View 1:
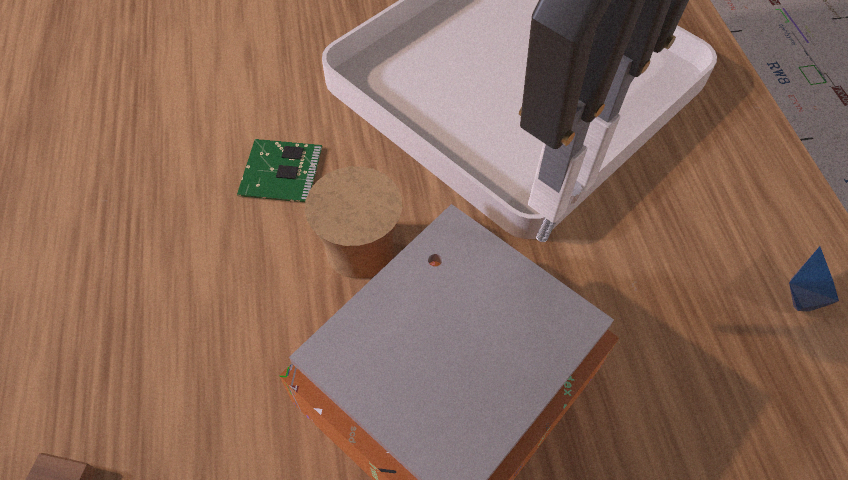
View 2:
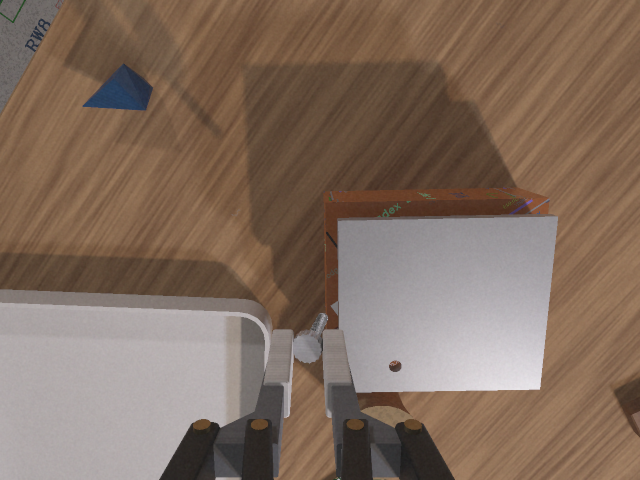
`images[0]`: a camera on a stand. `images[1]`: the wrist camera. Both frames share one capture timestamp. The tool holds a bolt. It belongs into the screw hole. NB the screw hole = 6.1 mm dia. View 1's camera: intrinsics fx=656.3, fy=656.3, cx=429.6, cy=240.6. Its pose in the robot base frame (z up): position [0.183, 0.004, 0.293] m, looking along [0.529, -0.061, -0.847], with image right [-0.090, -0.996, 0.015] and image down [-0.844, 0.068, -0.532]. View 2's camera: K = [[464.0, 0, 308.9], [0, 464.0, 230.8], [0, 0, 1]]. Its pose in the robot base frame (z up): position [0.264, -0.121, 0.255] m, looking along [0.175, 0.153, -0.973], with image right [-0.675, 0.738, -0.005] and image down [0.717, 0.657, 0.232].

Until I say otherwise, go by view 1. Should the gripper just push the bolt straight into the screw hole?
No. Tilt the bolt's tail end 8 degrees left and 10 degrees closer to the camera, pivoting on its tip. Move the bolt 42.2 mm left and 15.2 mm closer to the camera. Then guide it straight in.
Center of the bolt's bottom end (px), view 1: [541, 238]
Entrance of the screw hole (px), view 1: [435, 260]
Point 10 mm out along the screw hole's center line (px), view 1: [435, 247]
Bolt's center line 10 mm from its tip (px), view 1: [549, 222]
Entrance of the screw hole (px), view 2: [395, 366]
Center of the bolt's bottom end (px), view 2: [322, 317]
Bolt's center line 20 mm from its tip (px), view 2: [313, 336]
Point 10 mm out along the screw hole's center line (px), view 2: [399, 377]
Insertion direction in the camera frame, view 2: [0.01, -0.23, 0.97]
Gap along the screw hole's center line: 7.3 mm
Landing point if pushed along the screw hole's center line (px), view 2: [322, 311]
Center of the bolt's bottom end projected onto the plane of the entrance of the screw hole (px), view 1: [538, 247]
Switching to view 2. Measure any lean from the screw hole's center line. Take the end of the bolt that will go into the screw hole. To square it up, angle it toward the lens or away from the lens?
Toward the lens
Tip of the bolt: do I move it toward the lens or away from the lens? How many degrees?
Toward the lens, 4°
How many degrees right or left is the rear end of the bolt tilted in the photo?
12° left.
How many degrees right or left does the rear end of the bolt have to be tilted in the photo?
12° right.
